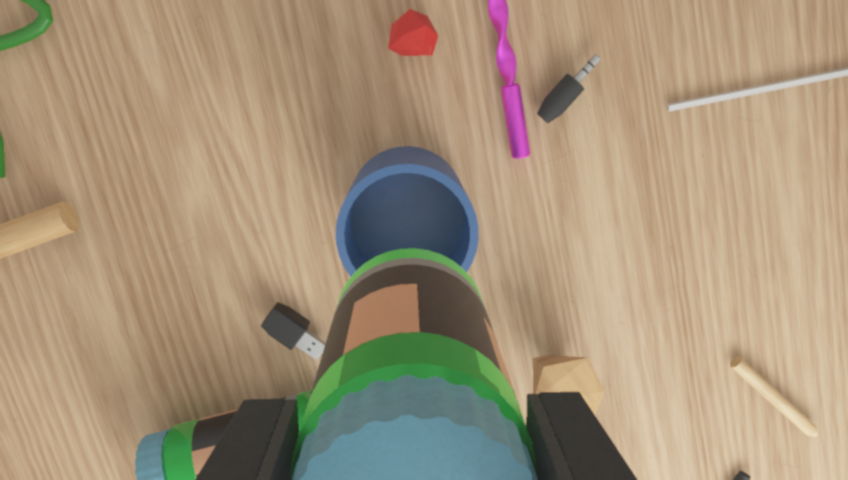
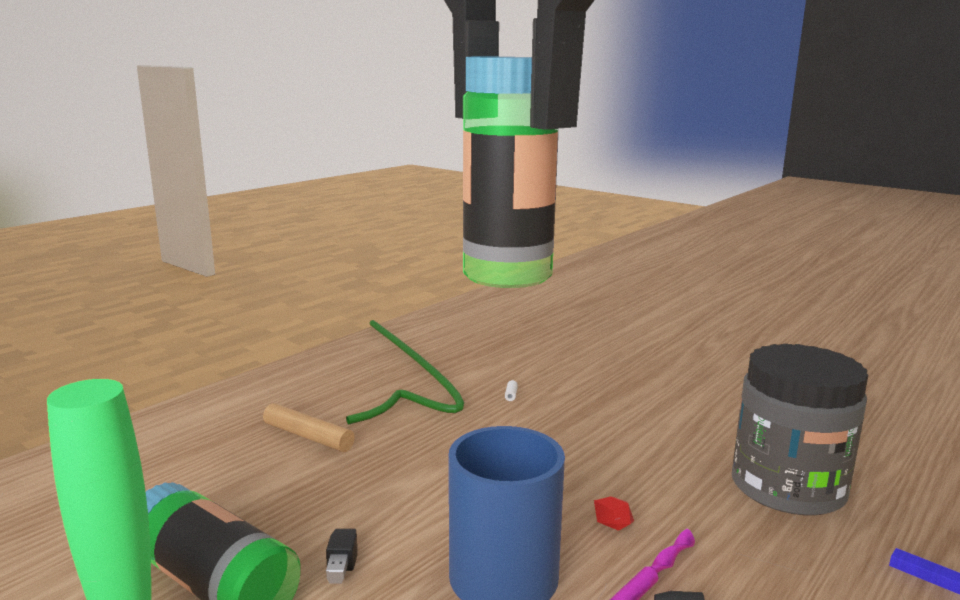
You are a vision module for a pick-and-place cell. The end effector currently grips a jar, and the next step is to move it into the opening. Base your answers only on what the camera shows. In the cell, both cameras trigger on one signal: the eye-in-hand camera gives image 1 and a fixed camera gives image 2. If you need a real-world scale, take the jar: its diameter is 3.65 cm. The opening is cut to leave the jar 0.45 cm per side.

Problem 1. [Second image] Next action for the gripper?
It's lined up and straight, so guide it straight in.
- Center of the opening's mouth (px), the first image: [407, 235]
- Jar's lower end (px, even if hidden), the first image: [410, 318]
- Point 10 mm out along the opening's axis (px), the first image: [407, 242]
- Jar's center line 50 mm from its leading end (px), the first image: [412, 412]
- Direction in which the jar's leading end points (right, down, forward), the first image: [-0.03, -0.23, 0.97]
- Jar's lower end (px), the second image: [507, 276]
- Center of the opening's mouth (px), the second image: [506, 453]
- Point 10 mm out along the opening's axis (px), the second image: [507, 433]
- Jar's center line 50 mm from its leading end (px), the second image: [510, 152]
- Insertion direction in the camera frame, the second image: [-0.01, 0.95, 0.32]
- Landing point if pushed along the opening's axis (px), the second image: [503, 455]
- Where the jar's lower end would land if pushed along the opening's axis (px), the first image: [409, 241]
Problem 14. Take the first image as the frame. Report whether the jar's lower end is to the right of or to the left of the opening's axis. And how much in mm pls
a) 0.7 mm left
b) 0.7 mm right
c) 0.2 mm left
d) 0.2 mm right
b
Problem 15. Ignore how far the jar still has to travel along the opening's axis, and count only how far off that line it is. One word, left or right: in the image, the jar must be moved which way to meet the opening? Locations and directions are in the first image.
left
